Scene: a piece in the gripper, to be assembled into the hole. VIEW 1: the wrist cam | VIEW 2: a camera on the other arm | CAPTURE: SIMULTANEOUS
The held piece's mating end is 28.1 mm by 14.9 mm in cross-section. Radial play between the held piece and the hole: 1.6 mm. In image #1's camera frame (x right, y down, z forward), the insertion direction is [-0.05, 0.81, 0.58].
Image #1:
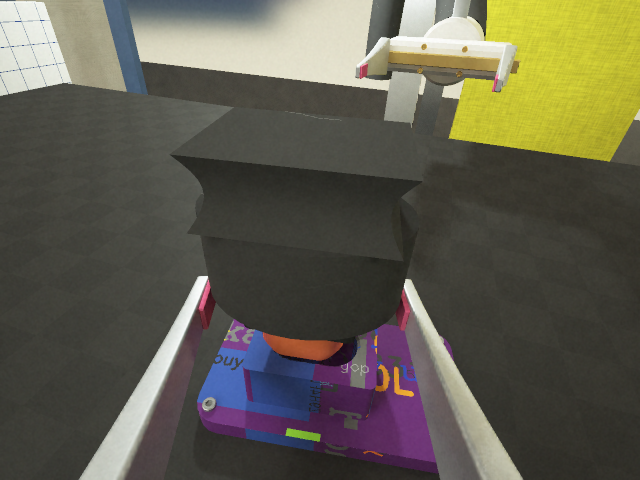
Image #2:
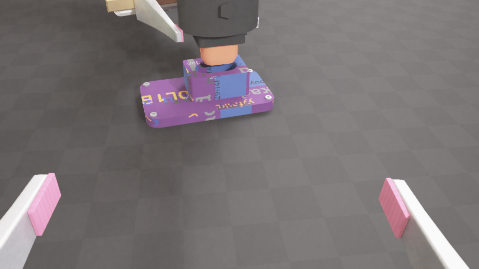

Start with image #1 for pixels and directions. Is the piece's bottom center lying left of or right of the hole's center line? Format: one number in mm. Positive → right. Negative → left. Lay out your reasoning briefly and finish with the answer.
Bottom at (303, 342), hole at (314, 339)
Gap along the axis ≈ 2.0 mm
Pushed straight in, it lands at (302, 346)
Its miss has a component of 11.6 px left
Scale that way ≈ 2.8 px/mm
Offset = 11.6 / 2.8 = 4.1 mm
=> -4.1
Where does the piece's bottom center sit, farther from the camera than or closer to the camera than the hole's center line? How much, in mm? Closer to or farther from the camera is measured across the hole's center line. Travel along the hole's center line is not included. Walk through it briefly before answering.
Image #1: bottom at (303, 342), hole at (314, 339)
Image #2: bottom at (219, 60), hole at (215, 65)
Let g be the gap along the axis, d the offset away from image #1's camera, and s the offset to the right in image #1
s ≈ -4.2 mm
In image #1 it looks -1.2 mm out along the axis: 0.62 g + 0.79 d + 0.02 s = -1.2
In image #2 it looks 3.7 mm out along the axis: 0.89 g - 0.42 d - 0.17 s = 3.7
Solving: g = 2.0 mm, d = -3.0 mm
=> 3.0 mm closer
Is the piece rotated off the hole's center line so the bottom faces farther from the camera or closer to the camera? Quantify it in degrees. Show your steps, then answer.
Bottom at (303, 342)
50 mm back along its center line: (306, 222)
If it were straight, that would be at (306, 222)
The difference has a component of 0.0 px closer to the camera
At about 2.04 px/mm, that's 0.0 / 2.04 = 0.0 mm
Its upper end leans asin(0.0 / 50) = 0° that way
=> 0 deg
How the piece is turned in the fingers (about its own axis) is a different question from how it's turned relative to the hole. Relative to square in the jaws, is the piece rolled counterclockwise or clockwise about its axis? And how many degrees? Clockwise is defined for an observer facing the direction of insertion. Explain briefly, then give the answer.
Across its bottom, its midline runs from (271, 337) to (335, 347)
Square in the fingers, that would run from (270, 342) to (335, 342)
So it's rolled about 10° clockwise
=> 10 deg clockwise
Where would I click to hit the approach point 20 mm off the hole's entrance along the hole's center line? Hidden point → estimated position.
(317, 300)
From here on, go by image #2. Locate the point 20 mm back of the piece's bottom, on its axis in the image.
(218, 35)
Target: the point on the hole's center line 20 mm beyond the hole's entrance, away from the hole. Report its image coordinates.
(215, 40)
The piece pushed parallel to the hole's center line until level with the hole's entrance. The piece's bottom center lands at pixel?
(219, 63)
